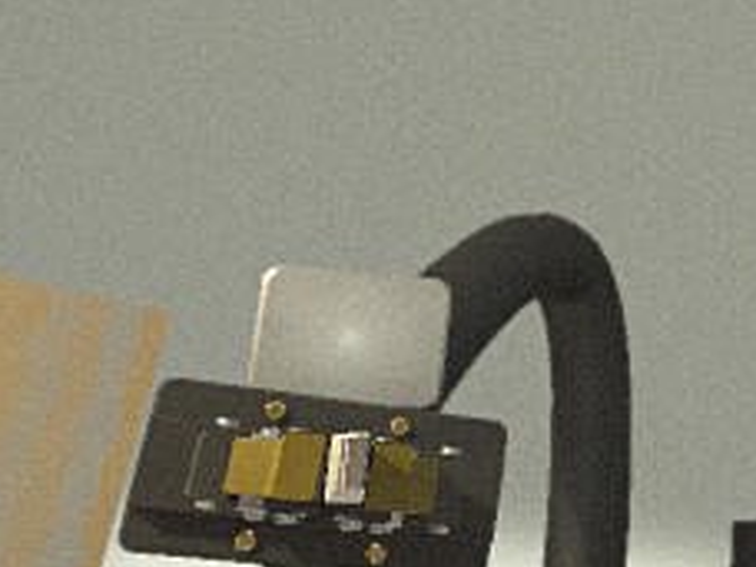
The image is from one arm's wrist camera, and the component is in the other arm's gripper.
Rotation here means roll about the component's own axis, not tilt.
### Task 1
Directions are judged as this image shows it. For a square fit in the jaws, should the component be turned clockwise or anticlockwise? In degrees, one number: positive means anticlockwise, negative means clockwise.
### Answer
-5
